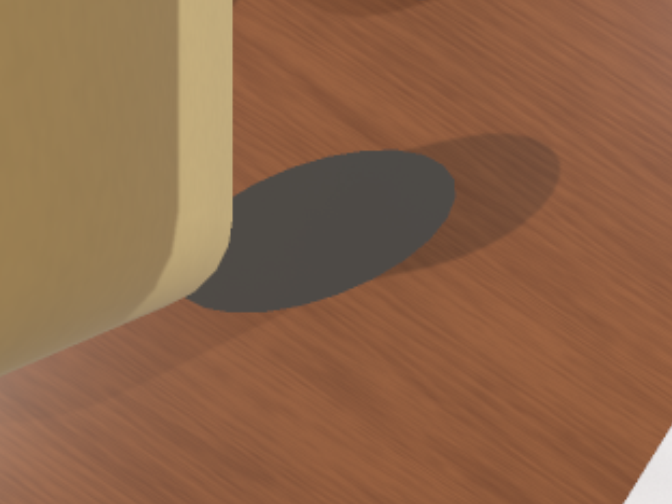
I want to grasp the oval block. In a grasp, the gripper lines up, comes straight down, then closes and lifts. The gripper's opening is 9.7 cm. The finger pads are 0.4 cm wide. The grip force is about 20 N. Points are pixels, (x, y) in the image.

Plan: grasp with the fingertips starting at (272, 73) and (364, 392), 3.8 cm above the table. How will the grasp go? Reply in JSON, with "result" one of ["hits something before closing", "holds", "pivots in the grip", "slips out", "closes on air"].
{"result": "holds"}
